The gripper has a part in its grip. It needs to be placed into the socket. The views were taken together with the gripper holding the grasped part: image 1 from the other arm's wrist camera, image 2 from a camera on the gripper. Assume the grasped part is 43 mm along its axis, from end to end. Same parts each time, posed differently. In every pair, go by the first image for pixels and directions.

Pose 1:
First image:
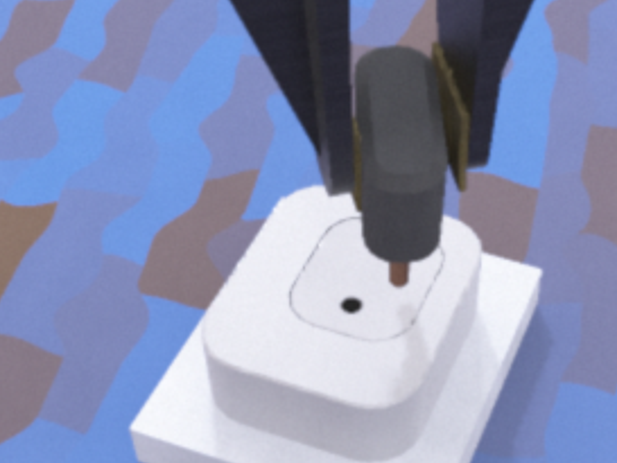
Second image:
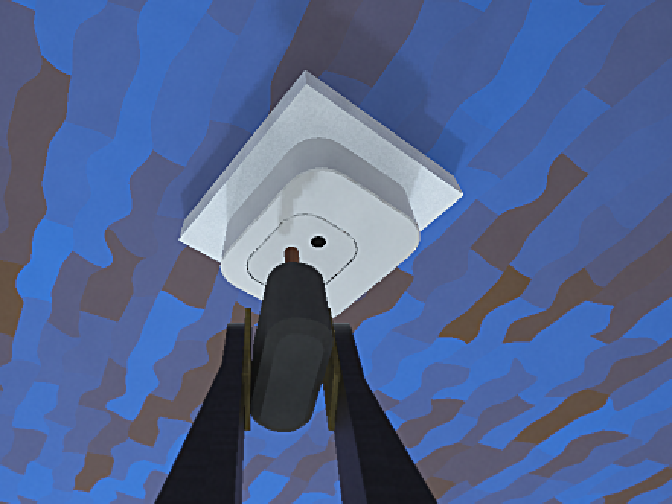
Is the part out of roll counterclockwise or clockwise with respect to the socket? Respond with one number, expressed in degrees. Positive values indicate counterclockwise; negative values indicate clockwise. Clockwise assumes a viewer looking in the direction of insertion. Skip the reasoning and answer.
26
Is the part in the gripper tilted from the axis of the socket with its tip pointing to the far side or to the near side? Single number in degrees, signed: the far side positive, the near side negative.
9
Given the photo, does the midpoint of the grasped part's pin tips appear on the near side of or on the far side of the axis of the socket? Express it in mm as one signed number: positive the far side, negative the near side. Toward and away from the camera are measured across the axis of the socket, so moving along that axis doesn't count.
-2.7
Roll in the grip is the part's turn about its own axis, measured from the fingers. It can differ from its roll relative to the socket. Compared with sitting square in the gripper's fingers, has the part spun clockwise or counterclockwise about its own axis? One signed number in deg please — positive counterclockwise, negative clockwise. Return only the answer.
-10

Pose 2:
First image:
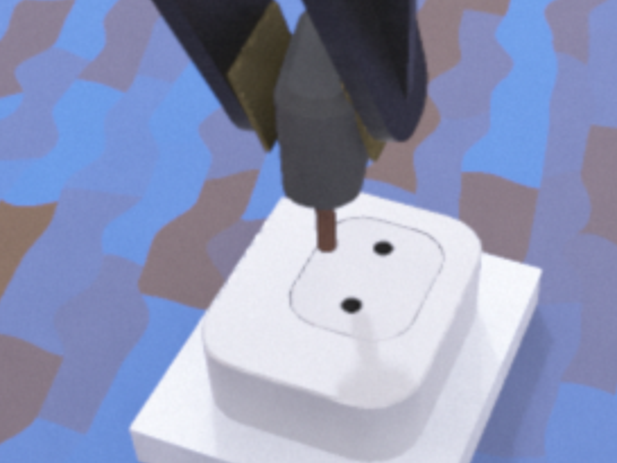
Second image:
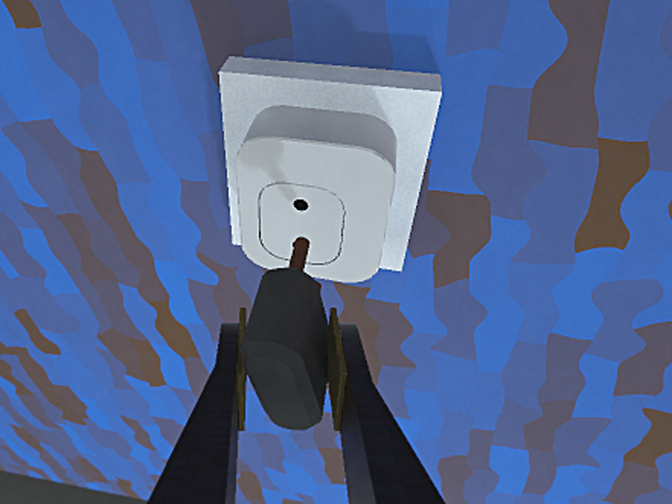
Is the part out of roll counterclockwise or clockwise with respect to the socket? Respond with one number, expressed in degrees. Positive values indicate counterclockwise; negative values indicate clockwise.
14
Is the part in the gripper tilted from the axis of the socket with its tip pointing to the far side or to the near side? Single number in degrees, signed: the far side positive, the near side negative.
0
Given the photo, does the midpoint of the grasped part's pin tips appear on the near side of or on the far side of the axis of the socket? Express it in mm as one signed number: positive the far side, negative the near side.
-0.2
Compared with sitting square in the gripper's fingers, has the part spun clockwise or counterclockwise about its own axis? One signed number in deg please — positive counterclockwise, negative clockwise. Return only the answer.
15
